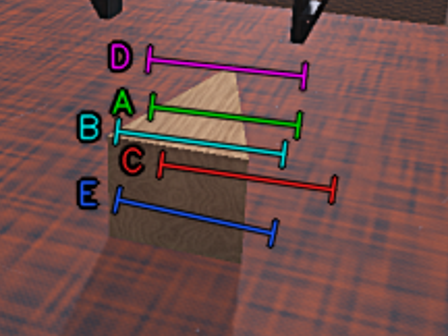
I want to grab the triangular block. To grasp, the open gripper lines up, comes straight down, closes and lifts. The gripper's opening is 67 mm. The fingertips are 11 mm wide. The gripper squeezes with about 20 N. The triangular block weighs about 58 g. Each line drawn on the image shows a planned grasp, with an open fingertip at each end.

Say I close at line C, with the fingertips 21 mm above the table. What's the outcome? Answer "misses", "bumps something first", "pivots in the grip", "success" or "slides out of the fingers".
bumps something first
